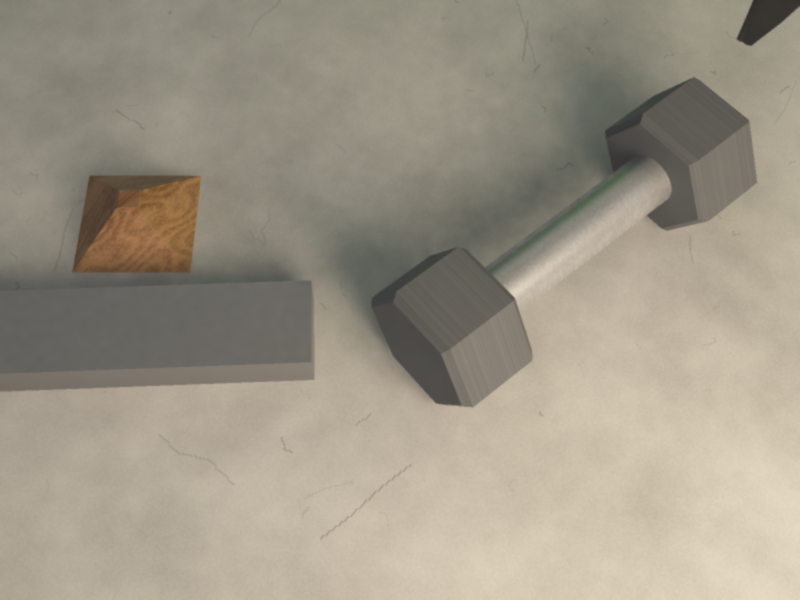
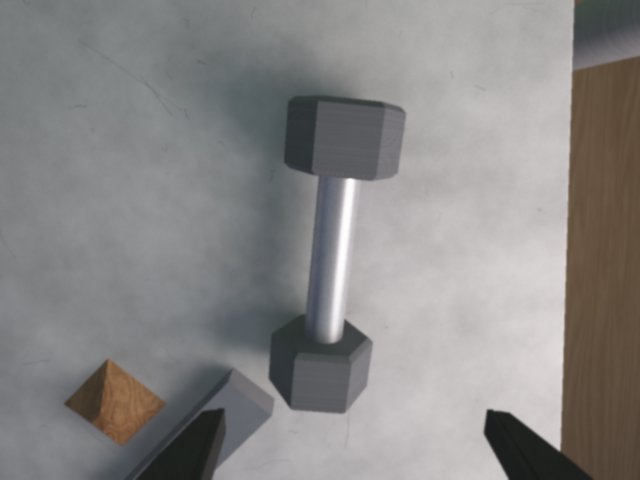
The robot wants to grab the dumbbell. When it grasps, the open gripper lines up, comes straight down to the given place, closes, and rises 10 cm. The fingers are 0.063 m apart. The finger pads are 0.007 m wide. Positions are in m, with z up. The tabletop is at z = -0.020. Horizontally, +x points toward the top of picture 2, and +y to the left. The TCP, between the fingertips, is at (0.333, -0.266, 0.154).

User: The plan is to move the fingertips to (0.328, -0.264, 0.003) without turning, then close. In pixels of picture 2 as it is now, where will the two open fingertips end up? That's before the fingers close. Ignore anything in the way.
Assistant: (278, 254) and (382, 254)

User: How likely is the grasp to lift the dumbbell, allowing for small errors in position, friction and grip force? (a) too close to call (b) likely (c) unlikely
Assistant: b
